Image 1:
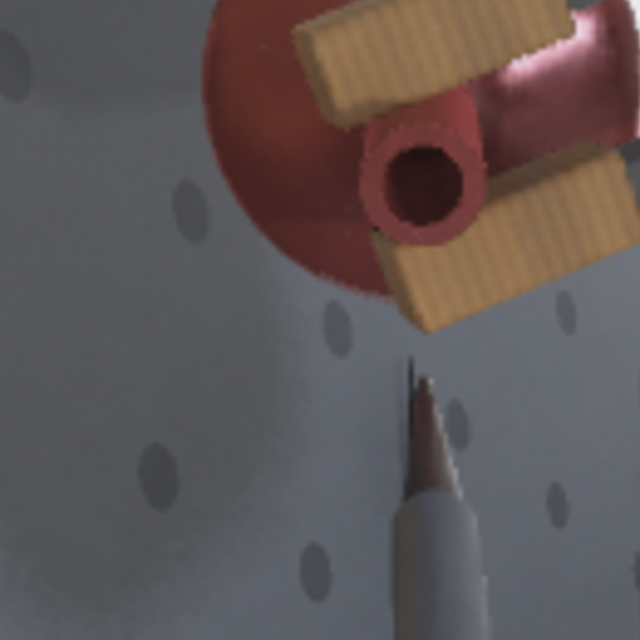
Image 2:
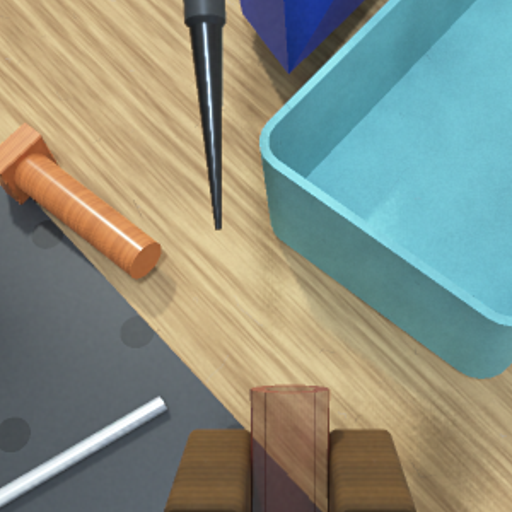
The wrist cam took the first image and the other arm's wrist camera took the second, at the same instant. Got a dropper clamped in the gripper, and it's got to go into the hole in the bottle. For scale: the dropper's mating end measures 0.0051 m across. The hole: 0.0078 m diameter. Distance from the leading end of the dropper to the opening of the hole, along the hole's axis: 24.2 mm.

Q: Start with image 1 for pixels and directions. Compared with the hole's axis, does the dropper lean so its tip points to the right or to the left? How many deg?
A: Left, 1.5°
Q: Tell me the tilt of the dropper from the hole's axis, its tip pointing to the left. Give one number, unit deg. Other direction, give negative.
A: +1.5
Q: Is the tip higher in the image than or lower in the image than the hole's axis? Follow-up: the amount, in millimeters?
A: Lower, 11.7 mm
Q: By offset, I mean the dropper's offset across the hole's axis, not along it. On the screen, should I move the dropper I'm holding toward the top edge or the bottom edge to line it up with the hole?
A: top
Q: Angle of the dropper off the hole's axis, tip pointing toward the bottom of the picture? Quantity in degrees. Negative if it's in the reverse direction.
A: -2.9
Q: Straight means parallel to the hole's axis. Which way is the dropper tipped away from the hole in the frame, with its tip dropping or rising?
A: rising
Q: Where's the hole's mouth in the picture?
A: x=422, y=185
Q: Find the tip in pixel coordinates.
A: x=423, y=380
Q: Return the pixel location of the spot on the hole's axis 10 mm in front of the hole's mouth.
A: x=422, y=209
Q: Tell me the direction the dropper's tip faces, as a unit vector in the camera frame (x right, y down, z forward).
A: [-0.04, -0.38, 0.92]
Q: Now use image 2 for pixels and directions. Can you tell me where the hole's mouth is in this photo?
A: x=290, y=388
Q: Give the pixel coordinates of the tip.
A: x=218, y=229
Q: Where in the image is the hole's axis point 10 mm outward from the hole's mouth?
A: x=290, y=322
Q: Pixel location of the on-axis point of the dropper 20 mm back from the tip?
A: x=210, y=97
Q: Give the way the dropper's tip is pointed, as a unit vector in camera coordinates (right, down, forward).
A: [0.06, 1.00, 0.07]
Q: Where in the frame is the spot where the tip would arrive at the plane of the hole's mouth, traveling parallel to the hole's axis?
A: x=219, y=386
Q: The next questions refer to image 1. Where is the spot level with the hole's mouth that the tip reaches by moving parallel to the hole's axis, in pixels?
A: x=424, y=305
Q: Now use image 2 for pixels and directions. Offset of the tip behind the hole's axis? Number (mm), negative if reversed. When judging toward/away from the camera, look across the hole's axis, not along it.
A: +4.5
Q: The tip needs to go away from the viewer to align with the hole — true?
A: No
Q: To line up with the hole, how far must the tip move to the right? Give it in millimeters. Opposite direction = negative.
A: +10.8
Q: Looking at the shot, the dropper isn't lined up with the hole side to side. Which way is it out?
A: Left
